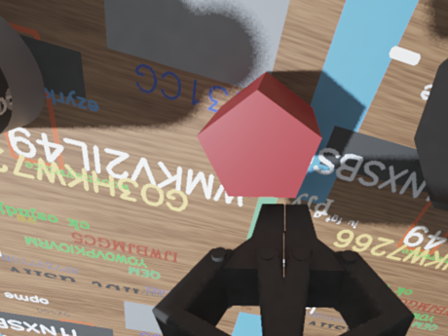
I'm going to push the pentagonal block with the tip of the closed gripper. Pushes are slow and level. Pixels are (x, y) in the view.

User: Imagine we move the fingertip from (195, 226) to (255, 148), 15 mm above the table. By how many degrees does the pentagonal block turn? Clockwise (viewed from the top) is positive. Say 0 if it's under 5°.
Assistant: 0
